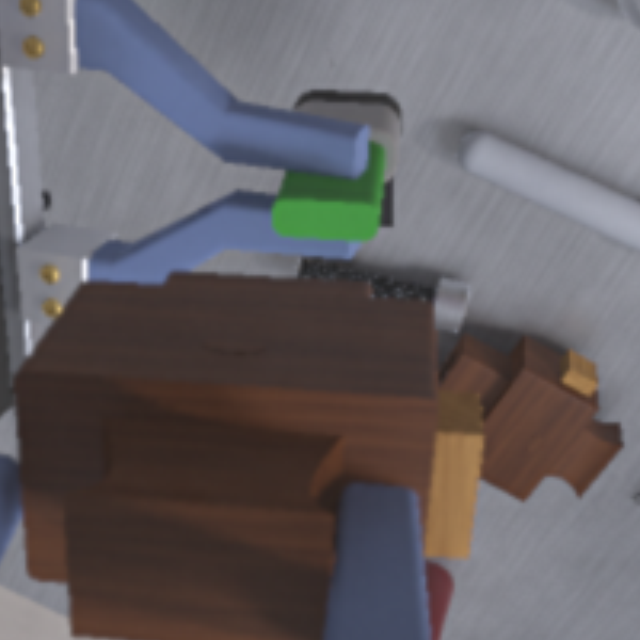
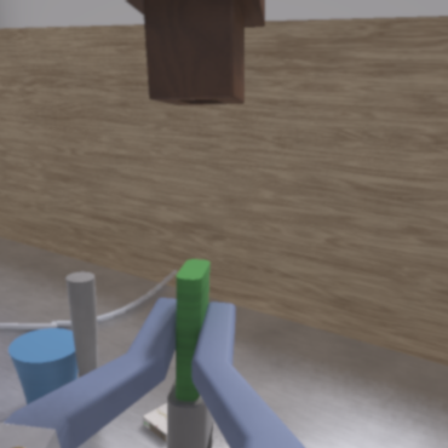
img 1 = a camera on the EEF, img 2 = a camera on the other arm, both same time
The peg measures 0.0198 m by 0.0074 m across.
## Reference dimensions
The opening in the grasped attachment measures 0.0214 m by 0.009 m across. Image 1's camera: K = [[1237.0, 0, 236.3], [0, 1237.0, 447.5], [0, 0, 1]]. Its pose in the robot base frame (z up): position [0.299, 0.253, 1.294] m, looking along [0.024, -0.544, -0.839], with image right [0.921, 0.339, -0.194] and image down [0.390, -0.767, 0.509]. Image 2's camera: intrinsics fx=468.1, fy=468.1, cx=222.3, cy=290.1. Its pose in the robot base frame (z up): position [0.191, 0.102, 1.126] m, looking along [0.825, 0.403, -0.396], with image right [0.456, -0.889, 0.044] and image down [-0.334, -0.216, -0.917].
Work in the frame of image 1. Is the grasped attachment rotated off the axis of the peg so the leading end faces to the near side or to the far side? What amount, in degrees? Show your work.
If it were straight, the grasped attachment would be seen about 26° from end-on
It's seen about 23° from end-on
Its tail end leans 26 - 23 = 3° to the near side, so its leading end points to the far side
Answer: far side, 3 degrees
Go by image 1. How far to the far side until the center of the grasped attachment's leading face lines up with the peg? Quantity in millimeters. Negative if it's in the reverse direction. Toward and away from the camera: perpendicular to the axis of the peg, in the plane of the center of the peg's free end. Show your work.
Image 1: leading end at (267, 333), peg at (325, 220)
Image 2: leading end at (202, 102), peg at (193, 268)
Let g be the gap along the axis, d the offset away from image 1's camera, and s the offset to the right in image 1
s ≈ -5.0 mm
In image 1 it looks 18.7 mm out along the axis: 0.35 g + 0.94 d + 0.03 s = 18.7
In image 2 it looks 41.5 mm out along the axis: 0.95 g - 0.11 d + 0.28 s = 41.5
Solving: g = 45.5 mm, d = 3.1 mm
Answer: -3.1
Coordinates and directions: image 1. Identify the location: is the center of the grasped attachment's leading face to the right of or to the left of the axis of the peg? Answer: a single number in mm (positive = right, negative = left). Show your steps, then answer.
Leading end at (267, 333), peg at (325, 220)
Gap along the axis ≈ 45.3 mm
Pushed straight on, it lands at (294, 230)
Its miss has a component of 26.9 px left
Scale that way ≈ 5.39 px/mm
Offset = 26.9 / 5.39 = 5.0 mm
Answer: -5.0
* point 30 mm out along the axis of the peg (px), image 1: (311, 283)
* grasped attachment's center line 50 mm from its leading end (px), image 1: (222, 488)
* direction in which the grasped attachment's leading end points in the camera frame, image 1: [0.13, -0.45, 0.88]
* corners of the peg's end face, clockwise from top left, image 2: (188, 258), (211, 260), (200, 280), (174, 278)
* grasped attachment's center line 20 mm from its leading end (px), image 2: (199, 10)
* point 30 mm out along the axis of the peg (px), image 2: (195, 163)
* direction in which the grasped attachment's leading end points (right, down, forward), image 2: [0.02, 0.94, 0.33]
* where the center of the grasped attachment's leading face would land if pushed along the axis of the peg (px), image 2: (198, 274)
